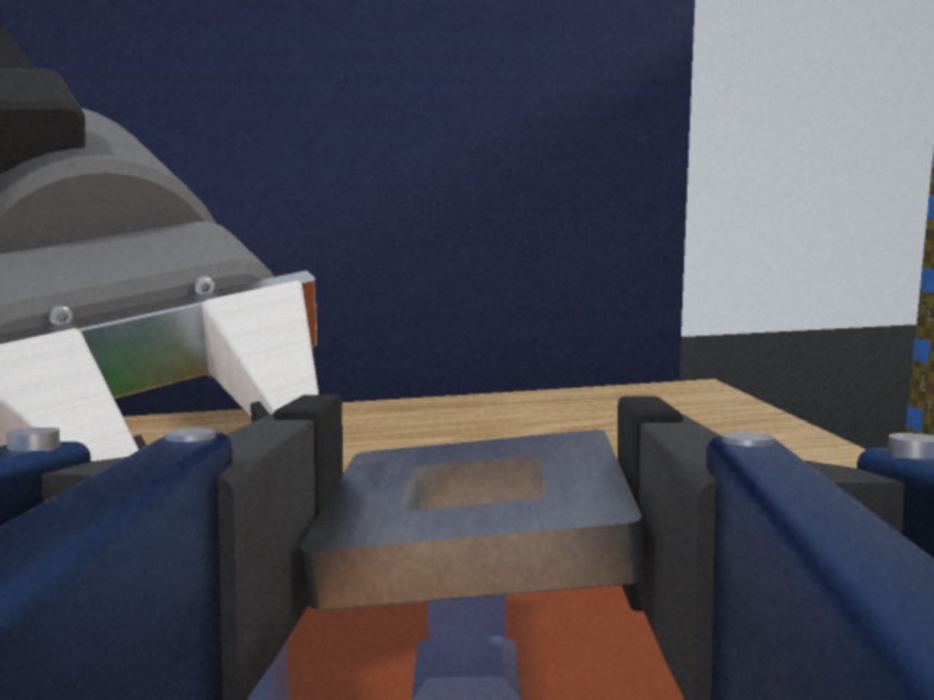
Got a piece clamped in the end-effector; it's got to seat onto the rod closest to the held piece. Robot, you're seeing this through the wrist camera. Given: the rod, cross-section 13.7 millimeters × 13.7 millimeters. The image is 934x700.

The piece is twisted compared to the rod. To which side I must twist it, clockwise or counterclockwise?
Counterclockwise

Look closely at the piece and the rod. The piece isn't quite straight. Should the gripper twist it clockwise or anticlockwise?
anticlockwise

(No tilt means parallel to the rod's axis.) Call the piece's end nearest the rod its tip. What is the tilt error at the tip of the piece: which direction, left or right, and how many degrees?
Right, 6°

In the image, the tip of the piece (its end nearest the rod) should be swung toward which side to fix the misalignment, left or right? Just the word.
left

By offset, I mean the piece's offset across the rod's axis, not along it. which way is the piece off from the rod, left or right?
right

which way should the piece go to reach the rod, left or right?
left

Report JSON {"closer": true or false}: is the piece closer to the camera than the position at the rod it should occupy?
{"closer": false}

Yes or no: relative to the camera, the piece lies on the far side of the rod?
Yes

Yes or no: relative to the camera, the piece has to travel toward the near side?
Yes

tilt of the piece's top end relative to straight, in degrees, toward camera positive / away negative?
-2°

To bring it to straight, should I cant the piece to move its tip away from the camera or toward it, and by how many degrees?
Tip away from the camera, 2°
